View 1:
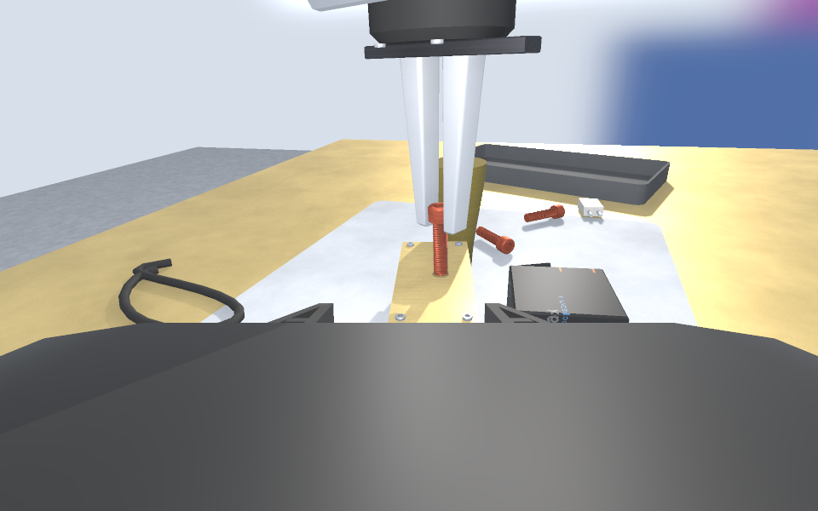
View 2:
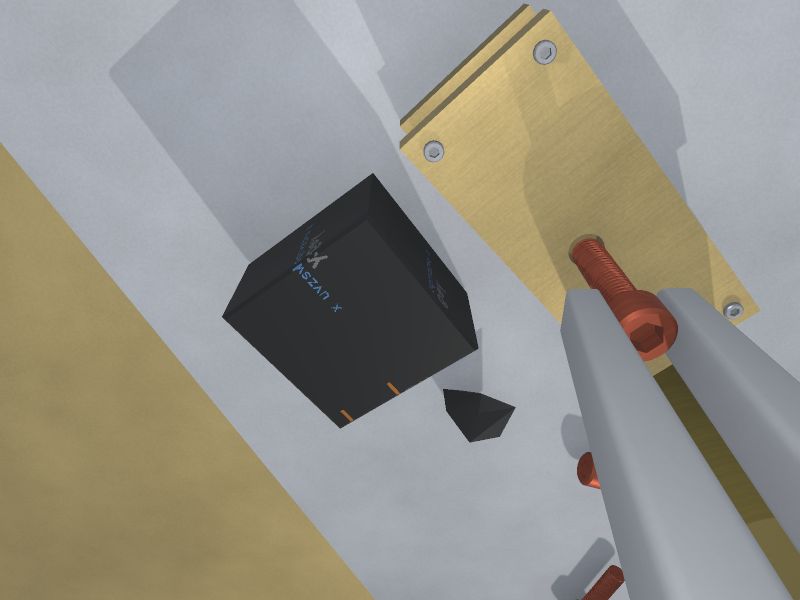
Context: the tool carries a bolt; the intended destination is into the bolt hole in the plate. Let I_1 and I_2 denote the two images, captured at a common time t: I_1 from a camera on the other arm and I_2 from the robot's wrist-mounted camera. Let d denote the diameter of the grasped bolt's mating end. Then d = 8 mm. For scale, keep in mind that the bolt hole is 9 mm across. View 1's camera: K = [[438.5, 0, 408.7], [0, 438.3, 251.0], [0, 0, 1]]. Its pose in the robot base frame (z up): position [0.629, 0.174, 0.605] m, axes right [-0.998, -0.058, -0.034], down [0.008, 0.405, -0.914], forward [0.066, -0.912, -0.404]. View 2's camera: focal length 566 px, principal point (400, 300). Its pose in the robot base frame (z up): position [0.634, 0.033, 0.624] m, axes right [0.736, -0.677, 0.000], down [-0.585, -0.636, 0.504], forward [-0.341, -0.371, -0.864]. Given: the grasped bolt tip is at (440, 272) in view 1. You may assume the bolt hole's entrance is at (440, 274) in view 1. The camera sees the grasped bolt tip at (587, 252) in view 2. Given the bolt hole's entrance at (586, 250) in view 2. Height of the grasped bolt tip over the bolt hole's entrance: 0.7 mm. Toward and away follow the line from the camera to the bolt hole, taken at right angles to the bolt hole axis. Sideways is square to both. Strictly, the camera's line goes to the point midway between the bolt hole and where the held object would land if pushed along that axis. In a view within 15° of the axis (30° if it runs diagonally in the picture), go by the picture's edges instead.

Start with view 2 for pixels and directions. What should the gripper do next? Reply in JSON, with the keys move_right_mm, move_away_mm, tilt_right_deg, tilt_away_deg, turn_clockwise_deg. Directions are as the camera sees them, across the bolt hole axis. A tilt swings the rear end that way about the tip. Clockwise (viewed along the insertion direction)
{"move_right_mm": 0.1, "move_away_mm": -0.2, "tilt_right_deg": -1, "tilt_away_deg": 0, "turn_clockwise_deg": 0}
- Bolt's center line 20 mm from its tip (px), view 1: (440, 239)
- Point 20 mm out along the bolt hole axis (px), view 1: (440, 240)
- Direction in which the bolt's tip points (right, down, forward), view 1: [0.04, 0.91, 0.41]
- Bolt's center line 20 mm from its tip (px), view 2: (613, 290)
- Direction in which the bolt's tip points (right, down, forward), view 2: [0.00, -0.49, 0.87]
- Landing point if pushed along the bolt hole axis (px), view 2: (586, 251)
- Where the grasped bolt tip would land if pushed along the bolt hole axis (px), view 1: (440, 273)
